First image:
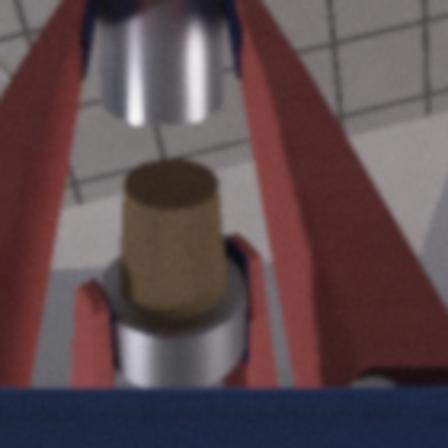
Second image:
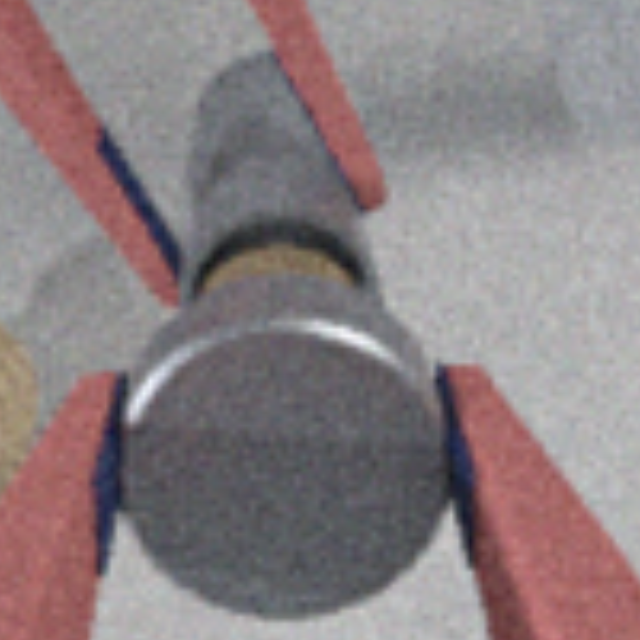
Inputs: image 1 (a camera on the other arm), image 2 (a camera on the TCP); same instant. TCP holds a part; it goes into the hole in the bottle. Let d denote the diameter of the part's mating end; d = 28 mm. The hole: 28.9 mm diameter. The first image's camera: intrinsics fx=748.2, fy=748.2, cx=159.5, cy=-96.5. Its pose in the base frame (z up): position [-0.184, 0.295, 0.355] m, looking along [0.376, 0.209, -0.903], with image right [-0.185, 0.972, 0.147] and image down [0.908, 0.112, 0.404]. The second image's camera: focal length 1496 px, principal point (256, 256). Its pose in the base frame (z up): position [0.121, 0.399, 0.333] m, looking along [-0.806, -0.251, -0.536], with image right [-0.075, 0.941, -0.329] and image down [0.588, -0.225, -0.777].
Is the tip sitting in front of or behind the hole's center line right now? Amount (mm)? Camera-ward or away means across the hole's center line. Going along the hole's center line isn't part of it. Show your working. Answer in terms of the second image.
The second image: tip at (279, 329), hole at (280, 305)
The first image: tip at (171, 182), hole at (162, 96)
Let g be the gap along the axis, d the offset away from the second image's camera, and s the offset to the right in the second image
s ≈ -0.3 mm
In the second image it looks 3.4 mm out along the axis: 0.37 g + 0.93 d = 3.4
In the first image it looks 21.7 mm out along the axis: 0.91 g - 0.37 d - 0.18 s = 21.7
Solving: g = 21.8 mm, d = -5.0 mm
=> 5.0 mm in front

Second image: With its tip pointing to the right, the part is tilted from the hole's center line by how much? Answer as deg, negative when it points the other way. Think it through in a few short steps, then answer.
Tip at (279, 329)
30 mm back along its center line: (282, 421)
If it were straight, that would be at (282, 421)
The difference has a component of 0.0 px to the right
At about 8.04 px/mm, that's 0.0 / 8.04 = 0.0 mm
Its tail end leans asin(0.0 / 30) = 0° that way
=> 0
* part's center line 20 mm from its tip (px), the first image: (171, 251)
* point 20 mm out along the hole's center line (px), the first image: (163, 167)
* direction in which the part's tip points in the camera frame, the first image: [-0.01, -0.99, -0.17]
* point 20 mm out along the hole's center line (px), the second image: (282, 355)
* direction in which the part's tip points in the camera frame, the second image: [0.00, -0.34, 0.94]
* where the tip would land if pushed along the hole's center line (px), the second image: (277, 276)
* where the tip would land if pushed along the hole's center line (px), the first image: (170, 104)
